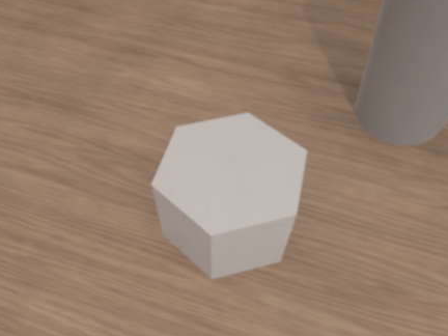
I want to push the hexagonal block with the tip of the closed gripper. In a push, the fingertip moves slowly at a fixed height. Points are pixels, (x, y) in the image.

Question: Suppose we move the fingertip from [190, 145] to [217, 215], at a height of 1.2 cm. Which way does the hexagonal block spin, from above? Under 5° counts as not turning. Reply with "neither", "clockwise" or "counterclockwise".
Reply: counterclockwise
